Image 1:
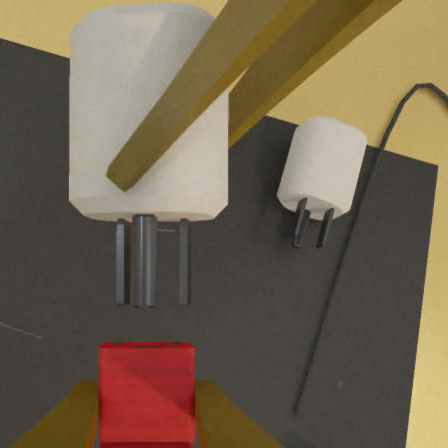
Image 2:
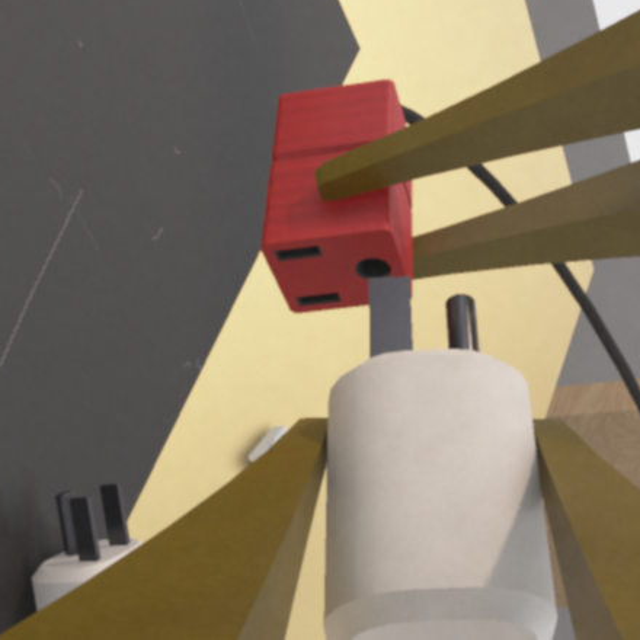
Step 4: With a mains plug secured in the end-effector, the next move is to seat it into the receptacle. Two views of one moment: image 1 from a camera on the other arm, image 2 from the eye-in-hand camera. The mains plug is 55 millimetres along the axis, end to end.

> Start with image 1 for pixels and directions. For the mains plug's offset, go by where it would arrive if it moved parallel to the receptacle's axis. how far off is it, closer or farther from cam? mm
closer, 14 mm
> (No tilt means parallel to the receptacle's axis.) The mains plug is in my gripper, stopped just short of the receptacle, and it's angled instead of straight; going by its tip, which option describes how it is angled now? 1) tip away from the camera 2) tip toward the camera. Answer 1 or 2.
1
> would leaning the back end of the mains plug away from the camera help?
yes
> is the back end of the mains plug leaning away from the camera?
no
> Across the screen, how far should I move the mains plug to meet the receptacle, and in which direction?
1 mm to the left
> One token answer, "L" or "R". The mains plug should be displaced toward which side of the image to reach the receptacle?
L
